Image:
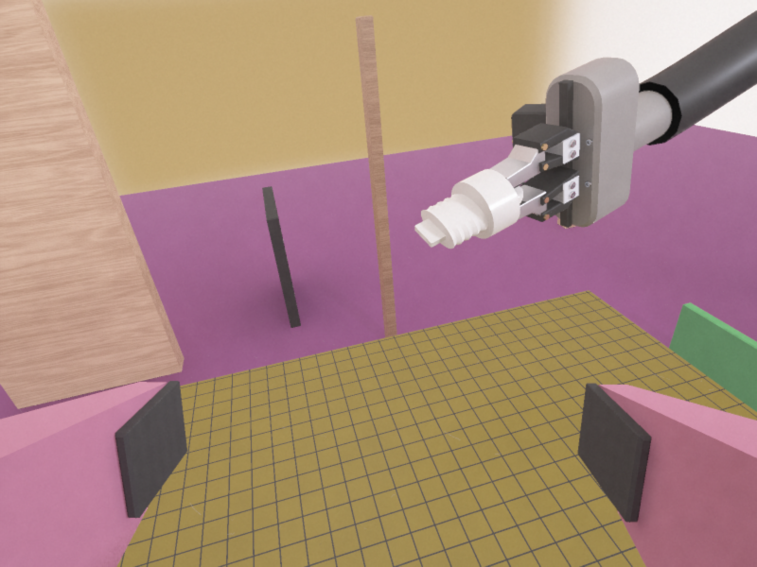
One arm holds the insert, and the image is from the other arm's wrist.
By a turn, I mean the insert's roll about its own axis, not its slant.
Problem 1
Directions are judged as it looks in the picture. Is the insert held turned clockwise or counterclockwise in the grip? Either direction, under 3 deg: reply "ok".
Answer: Clockwise
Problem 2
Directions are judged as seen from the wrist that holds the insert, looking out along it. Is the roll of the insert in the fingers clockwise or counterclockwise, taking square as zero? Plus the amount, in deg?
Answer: 22 deg counterclockwise
